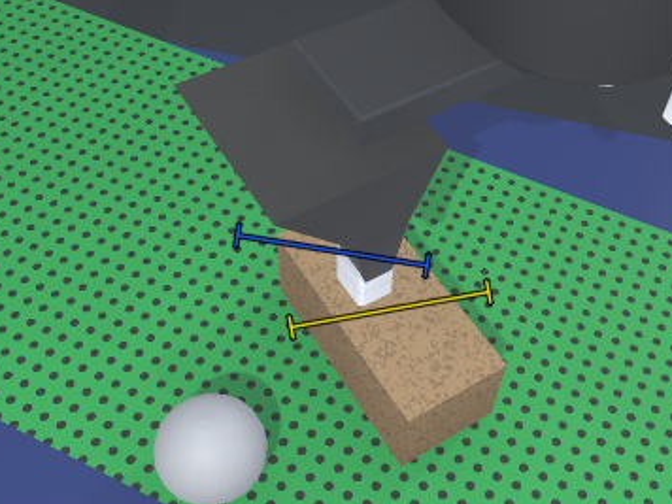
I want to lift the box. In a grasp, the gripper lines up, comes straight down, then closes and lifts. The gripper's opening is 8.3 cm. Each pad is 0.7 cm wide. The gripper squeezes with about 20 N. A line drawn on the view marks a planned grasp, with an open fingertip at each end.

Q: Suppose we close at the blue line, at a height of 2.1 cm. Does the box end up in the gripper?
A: No
